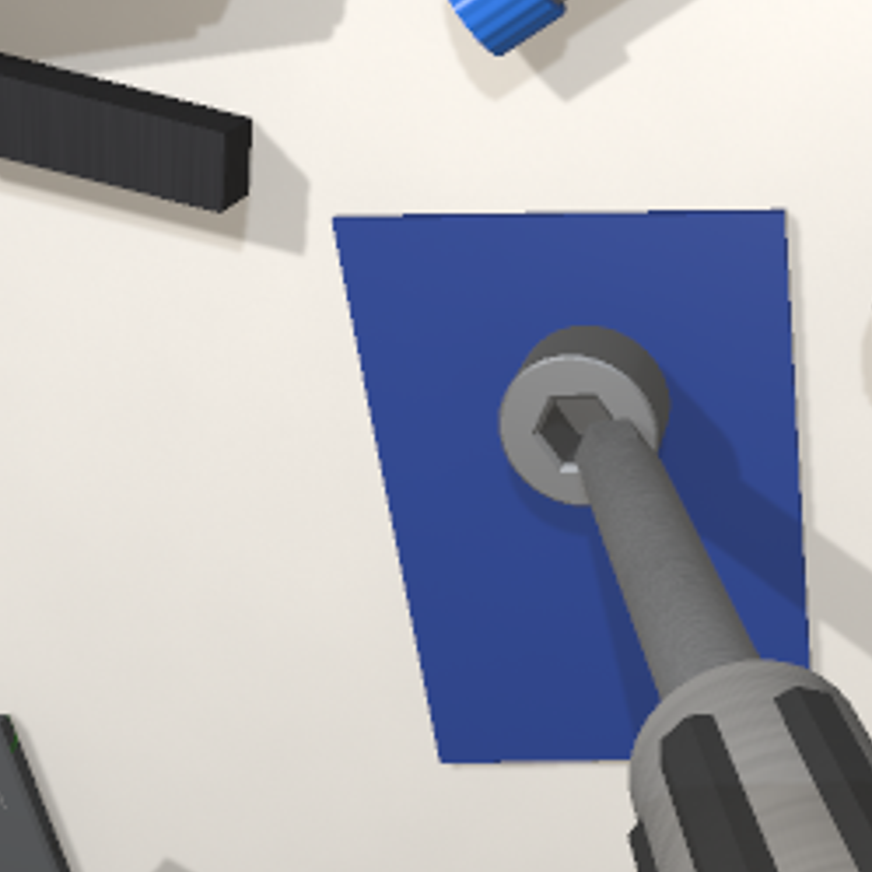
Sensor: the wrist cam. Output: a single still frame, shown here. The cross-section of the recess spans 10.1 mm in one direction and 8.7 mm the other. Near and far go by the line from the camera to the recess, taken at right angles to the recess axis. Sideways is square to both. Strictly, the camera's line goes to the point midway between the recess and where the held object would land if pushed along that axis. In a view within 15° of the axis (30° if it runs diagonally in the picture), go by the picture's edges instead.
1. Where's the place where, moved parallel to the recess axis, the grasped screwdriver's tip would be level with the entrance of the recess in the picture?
(614, 447)

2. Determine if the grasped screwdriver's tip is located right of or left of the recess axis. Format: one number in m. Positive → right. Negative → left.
0.005

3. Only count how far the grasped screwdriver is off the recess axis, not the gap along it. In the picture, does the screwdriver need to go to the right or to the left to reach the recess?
It needs to go to the left.

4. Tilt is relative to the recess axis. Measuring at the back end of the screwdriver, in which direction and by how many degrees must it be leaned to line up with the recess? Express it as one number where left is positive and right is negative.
+13.2°

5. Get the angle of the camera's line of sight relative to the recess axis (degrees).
23.2°

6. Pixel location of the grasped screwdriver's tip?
(612, 451)

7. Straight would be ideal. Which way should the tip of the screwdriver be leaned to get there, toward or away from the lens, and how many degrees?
Toward the lens, 10.0°

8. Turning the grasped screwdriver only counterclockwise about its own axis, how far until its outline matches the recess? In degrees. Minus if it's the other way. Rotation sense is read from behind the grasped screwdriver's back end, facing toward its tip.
0.0

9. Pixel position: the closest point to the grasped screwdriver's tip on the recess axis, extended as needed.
(576, 437)

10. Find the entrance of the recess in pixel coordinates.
(578, 433)

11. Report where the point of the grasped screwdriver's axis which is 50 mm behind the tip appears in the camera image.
(679, 605)
